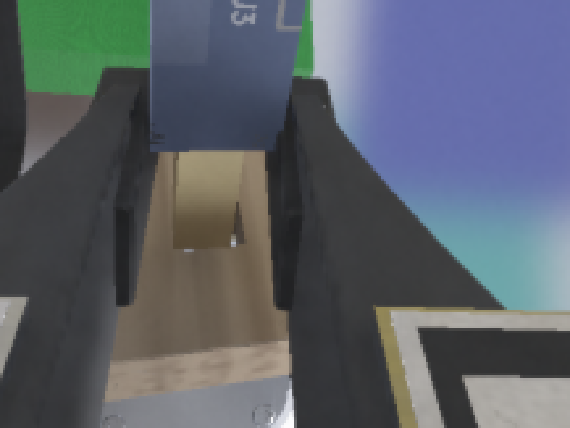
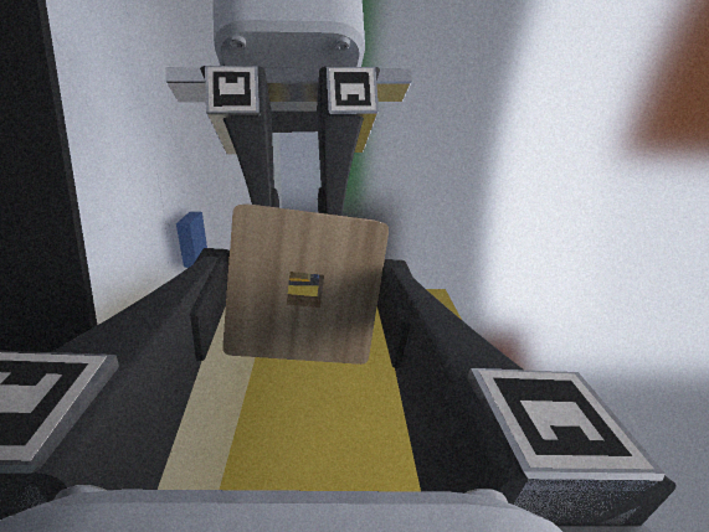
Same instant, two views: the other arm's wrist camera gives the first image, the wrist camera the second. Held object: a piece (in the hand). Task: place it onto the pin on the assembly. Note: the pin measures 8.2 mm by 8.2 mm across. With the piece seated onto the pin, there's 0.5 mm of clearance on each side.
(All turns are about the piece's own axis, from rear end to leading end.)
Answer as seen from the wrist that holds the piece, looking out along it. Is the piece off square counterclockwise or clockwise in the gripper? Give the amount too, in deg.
3° clockwise
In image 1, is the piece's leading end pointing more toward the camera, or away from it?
Toward
